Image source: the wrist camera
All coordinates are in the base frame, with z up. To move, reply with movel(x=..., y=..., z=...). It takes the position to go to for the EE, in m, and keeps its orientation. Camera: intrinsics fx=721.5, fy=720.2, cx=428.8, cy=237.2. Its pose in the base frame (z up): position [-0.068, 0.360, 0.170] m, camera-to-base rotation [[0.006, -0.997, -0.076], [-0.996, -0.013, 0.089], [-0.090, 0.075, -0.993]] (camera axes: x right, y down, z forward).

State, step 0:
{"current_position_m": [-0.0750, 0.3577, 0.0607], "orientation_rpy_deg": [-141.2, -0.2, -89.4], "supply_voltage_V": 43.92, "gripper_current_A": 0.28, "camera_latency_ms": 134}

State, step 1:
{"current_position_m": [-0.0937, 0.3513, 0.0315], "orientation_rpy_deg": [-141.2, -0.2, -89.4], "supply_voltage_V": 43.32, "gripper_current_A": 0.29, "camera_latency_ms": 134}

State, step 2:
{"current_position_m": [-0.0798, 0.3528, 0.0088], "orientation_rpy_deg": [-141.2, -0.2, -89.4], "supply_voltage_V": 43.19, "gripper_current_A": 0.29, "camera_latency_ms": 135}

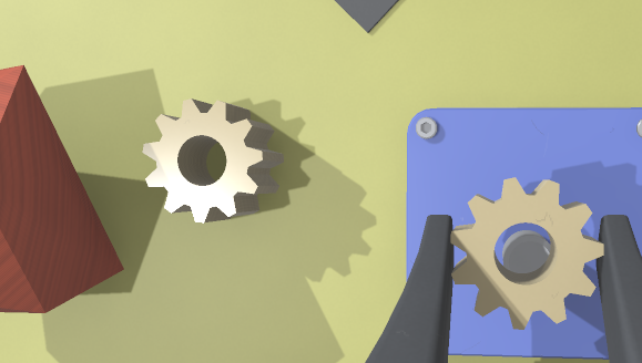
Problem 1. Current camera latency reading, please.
135 ms

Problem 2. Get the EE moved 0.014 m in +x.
movel(x=-0.0658, y=0.3528, z=0.0088)
